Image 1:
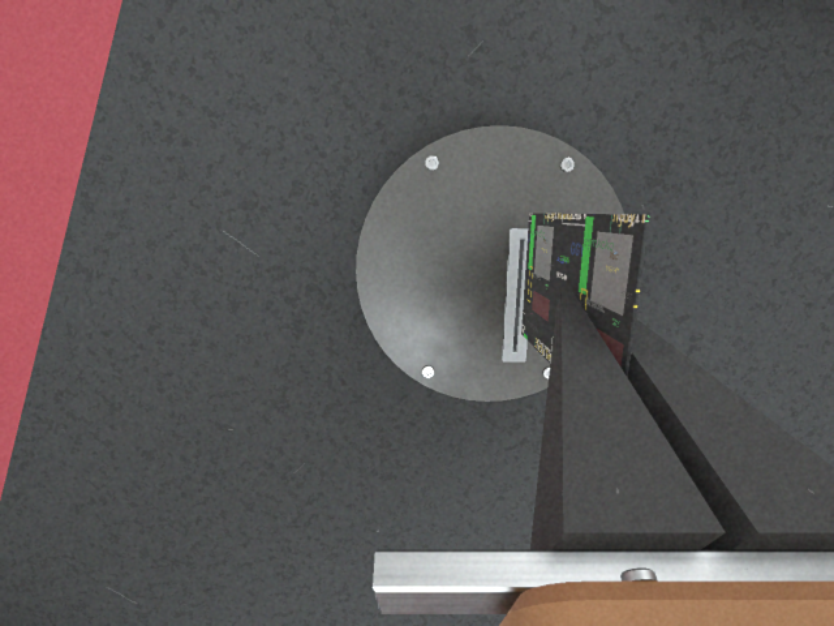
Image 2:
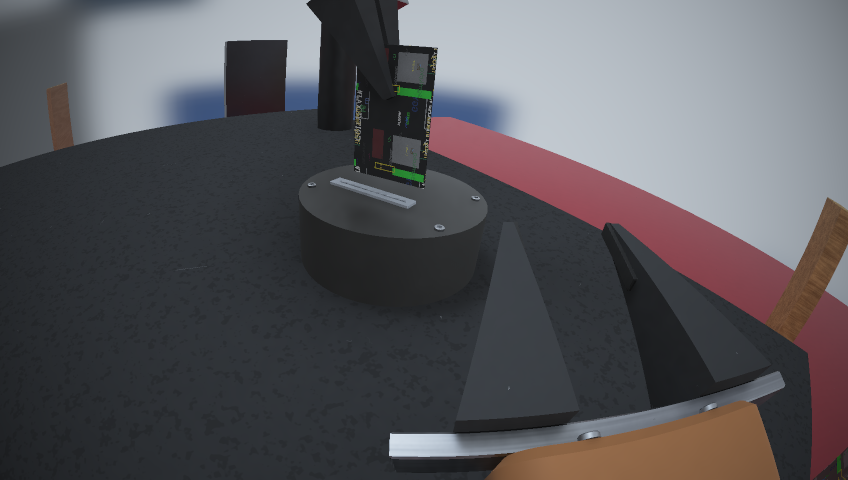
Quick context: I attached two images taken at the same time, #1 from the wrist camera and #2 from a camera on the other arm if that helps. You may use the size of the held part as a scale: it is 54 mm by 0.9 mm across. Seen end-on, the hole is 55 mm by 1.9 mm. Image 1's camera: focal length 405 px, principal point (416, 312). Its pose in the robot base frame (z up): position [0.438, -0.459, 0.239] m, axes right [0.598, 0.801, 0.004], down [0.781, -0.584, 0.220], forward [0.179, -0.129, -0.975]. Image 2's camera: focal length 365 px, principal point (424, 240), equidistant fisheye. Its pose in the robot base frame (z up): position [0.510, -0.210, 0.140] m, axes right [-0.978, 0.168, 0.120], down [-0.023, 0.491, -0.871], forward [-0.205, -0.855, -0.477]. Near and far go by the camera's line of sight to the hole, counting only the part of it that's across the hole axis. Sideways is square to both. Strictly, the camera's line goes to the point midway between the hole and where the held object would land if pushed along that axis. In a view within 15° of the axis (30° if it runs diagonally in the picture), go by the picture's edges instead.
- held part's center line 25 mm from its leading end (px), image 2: (389, 142)
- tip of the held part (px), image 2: (387, 179)
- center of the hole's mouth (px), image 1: (518, 297)
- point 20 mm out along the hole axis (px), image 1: (530, 306)
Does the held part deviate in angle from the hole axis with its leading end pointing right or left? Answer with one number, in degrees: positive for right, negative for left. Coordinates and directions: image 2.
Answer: +2.1
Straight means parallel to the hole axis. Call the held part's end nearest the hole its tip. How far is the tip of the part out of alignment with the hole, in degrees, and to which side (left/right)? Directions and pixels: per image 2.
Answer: 2.1 degrees, right
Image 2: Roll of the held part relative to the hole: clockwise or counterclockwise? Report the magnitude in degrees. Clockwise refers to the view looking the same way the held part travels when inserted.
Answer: 0.7° counterclockwise
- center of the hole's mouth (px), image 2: (371, 190)
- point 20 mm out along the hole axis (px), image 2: (373, 162)
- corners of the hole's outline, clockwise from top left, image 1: (520, 240), (524, 240), (516, 351), (513, 351)
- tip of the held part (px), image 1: (525, 275)
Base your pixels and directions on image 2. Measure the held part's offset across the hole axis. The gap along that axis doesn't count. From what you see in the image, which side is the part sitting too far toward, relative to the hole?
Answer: The right
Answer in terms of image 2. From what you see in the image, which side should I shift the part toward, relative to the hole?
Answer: The left
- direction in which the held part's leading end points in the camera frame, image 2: [-0.08, 0.87, 0.49]
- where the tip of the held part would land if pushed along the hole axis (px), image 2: (386, 195)
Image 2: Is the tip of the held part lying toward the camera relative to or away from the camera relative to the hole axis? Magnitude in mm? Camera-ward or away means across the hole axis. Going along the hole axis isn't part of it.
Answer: 6 mm toward
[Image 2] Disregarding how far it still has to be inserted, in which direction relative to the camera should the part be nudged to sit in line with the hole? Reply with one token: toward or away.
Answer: away
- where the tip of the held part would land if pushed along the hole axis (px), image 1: (519, 272)
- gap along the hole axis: 11 mm
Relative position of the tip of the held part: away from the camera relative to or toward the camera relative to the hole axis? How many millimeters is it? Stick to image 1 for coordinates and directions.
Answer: 6 mm toward
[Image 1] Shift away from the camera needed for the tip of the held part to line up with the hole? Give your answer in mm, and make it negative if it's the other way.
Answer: +6
